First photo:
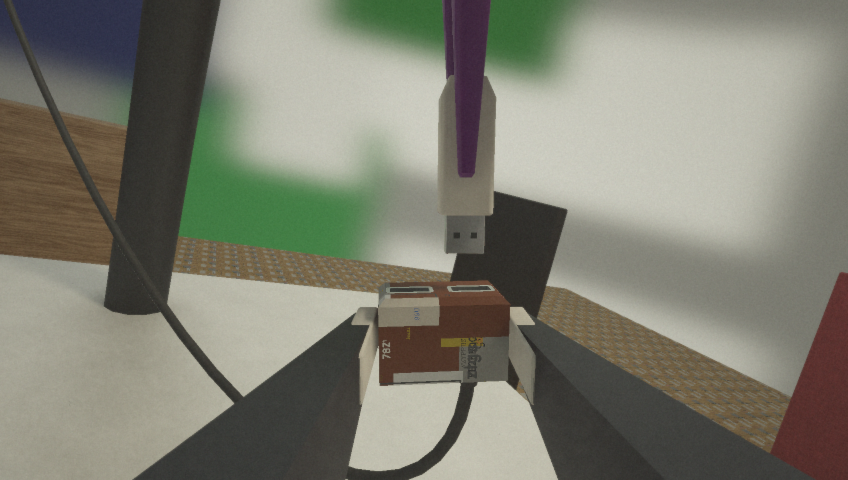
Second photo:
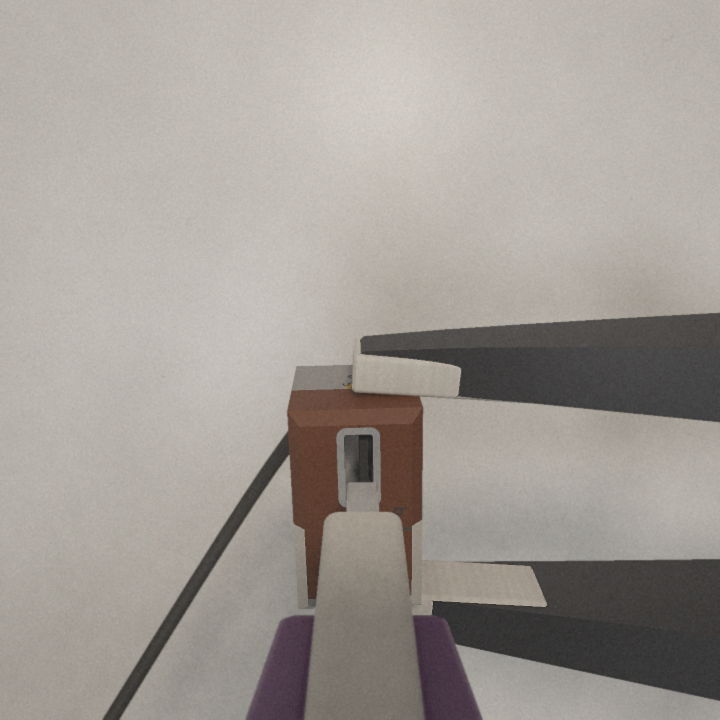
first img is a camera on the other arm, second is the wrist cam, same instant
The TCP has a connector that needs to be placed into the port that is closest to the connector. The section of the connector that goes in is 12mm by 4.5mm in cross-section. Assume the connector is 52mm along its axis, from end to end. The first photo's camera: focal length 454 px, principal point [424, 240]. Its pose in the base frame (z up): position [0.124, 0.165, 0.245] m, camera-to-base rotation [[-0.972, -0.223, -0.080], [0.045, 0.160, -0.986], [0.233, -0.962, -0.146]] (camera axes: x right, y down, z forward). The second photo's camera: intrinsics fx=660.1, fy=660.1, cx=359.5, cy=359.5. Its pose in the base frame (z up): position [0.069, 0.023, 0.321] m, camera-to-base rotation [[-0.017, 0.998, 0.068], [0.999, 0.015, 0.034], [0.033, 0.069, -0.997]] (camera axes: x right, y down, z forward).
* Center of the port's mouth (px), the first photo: [470, 288]
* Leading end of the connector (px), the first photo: [463, 252]
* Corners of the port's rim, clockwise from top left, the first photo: [450, 287], [487, 286], [491, 290], [452, 291]
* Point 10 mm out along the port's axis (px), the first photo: [471, 257]
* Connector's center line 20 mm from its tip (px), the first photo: [465, 188]
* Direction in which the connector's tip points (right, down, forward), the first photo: [-0.01, 0.99, 0.13]
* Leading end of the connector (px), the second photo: [362, 517]
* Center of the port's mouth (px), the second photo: [359, 468]
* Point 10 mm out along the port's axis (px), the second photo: [360, 498]
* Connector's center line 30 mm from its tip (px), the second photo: [363, 662]
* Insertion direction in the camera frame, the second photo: [-0.03, -0.30, 0.95]
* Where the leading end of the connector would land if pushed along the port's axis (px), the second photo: [360, 481]
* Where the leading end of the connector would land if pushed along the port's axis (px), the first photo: [463, 288]
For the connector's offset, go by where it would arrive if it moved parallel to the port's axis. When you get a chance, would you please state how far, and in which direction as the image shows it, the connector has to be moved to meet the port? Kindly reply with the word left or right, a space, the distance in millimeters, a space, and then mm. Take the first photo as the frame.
right 2 mm
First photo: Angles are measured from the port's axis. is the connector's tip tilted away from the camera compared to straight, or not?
no
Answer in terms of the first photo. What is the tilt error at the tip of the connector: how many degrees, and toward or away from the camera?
1.7° toward the camera
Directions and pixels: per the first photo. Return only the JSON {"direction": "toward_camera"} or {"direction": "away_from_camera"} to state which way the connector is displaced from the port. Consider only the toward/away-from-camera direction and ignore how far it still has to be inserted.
{"direction": "toward_camera"}
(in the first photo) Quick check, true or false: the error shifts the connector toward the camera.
True
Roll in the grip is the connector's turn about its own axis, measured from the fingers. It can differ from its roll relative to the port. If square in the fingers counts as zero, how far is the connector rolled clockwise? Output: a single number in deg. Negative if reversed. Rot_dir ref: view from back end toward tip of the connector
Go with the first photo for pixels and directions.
0.0
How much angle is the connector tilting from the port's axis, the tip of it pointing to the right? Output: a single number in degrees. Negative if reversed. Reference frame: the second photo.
1.6
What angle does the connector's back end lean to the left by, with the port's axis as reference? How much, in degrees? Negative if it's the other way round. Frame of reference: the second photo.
1.6
